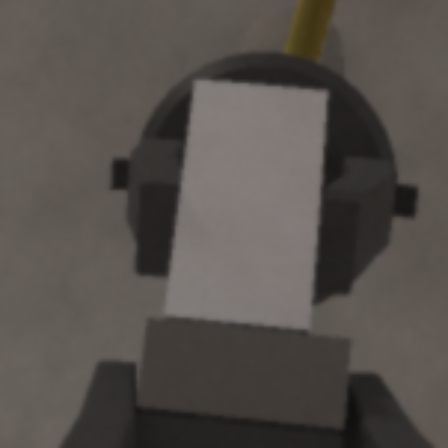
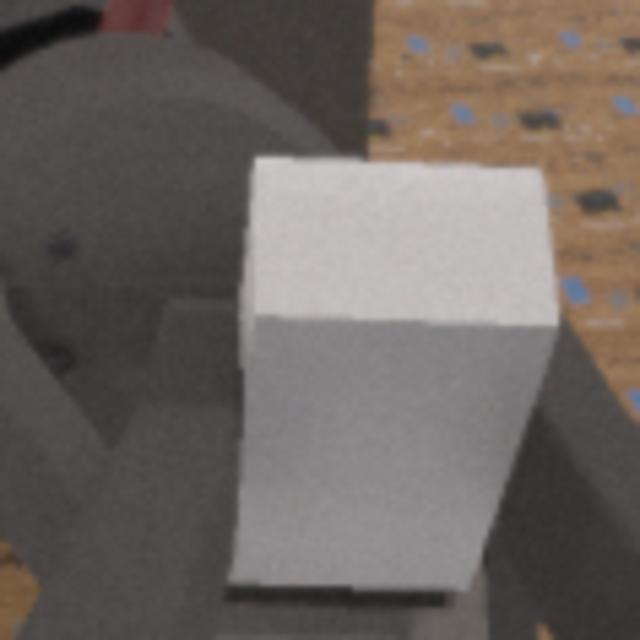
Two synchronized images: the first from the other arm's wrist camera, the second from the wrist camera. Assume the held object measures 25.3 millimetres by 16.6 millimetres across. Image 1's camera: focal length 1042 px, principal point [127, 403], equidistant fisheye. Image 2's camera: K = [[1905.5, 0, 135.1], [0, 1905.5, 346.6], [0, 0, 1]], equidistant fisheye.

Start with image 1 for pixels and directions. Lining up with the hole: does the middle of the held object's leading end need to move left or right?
right
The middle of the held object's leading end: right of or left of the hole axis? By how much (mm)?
left, 2.4 mm
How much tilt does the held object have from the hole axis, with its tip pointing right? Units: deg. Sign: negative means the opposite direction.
0
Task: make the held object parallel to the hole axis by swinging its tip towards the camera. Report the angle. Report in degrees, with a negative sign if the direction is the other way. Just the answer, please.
0
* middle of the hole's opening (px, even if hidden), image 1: [248, 351]
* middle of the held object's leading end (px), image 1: [236, 337]
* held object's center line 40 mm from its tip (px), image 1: [256, 143]
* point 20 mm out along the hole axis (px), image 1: [258, 248]
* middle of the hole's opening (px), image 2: [321, 526]
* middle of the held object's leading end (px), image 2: [345, 516]
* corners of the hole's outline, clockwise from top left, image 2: [201, 452], [438, 460], [445, 602], [198, 595]
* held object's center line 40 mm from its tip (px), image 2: [392, 296]
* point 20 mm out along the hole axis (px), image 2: [340, 428]
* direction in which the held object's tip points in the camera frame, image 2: [-0.01, 0.56, 0.83]
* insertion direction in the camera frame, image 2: [-0.01, 0.56, 0.83]
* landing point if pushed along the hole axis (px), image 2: [343, 526]
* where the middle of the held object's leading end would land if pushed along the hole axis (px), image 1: [235, 349]
